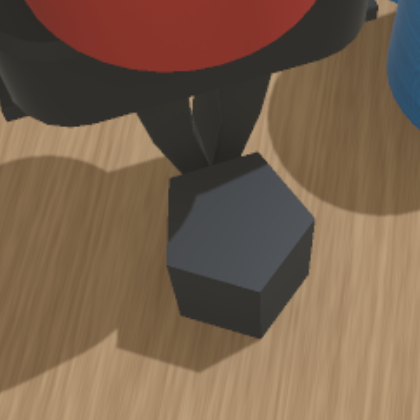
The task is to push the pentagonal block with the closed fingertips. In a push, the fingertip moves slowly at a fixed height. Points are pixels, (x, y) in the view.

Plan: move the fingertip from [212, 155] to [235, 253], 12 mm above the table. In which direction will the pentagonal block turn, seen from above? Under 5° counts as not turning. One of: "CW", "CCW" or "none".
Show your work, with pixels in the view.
In the view, it goes mostly down.
The center of mass is at [236, 249]. Projected to the push's height, it's at [237, 262].
The push's line passes through the center of mass.
Pushing down, through the center of mass, slides it with almost no turn.
Answer: none
